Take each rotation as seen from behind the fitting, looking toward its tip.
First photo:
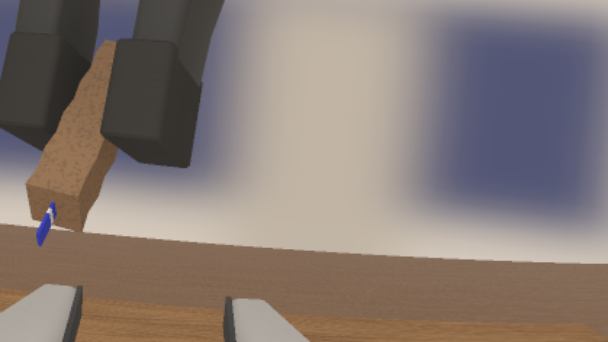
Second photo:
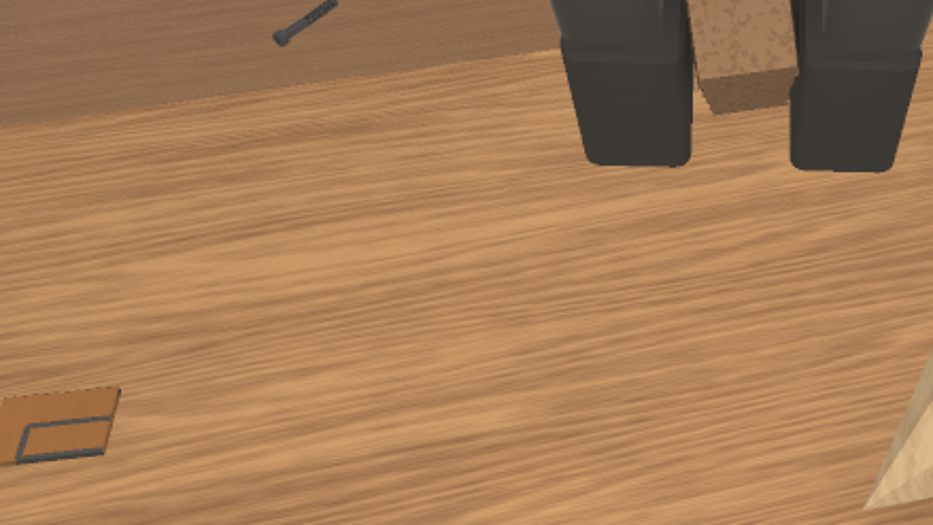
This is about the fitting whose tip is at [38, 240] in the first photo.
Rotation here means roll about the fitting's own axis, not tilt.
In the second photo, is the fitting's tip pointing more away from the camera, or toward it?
Away
